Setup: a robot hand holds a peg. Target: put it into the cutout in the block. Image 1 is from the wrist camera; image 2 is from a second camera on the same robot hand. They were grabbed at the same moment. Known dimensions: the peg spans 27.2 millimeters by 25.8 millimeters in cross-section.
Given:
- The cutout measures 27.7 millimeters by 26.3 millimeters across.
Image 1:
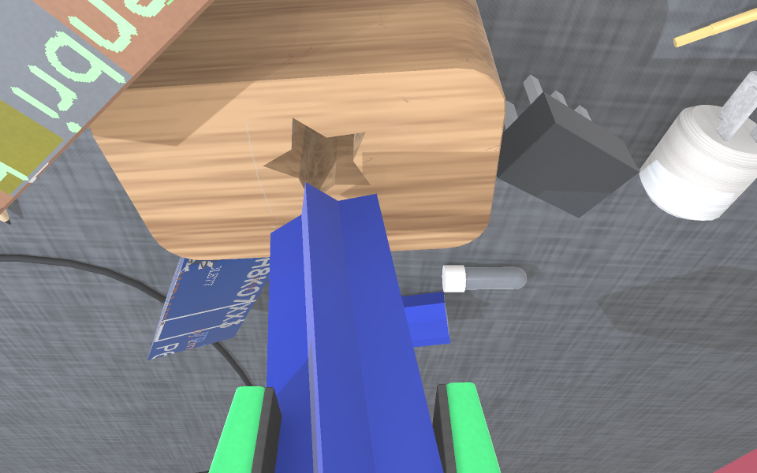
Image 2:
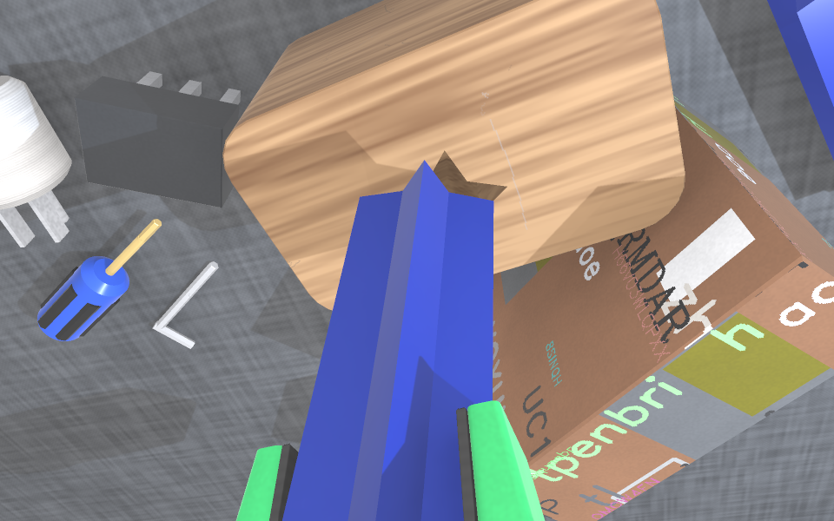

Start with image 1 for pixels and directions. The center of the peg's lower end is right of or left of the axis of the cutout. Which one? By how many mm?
Right, 3.4 mm

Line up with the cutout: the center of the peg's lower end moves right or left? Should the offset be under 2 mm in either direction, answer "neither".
Left

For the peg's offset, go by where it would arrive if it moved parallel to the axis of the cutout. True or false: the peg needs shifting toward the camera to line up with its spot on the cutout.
True

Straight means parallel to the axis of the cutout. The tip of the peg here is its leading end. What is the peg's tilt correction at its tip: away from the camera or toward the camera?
The tip needs 10° toward the camera.

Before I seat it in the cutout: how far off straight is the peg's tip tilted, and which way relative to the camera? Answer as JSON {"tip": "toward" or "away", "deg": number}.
{"tip": "away", "deg": 10}

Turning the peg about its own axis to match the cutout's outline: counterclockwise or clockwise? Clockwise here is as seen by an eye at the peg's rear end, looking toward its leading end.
Counterclockwise
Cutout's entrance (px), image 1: (320, 162)
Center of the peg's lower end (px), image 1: (330, 226)
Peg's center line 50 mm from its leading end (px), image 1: (351, 412)
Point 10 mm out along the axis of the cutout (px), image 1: (318, 190)
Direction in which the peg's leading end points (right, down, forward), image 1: [-0.14, -0.64, 0.76]
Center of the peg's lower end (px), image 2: (426, 214)
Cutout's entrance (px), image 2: (447, 206)
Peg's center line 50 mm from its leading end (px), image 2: (399, 444)
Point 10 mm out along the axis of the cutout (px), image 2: (448, 230)
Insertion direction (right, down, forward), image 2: [0.02, -0.61, 0.79]
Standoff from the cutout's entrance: 14.1 mm
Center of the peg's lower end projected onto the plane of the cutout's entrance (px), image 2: (427, 180)
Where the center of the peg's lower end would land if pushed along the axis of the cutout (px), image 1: (332, 186)

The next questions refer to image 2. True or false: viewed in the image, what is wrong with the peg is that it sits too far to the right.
False

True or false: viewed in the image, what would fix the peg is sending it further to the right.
True

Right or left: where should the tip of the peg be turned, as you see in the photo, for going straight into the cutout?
left

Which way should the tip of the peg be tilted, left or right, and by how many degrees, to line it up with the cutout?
Left, 4 degrees
